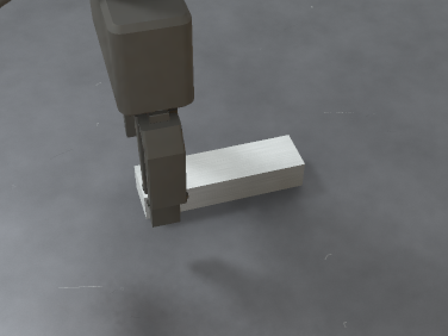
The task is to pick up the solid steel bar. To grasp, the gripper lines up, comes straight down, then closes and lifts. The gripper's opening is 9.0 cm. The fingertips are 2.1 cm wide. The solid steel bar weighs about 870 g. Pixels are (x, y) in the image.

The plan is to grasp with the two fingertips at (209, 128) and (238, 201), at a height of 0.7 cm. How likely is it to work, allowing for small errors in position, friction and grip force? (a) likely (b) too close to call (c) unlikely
a
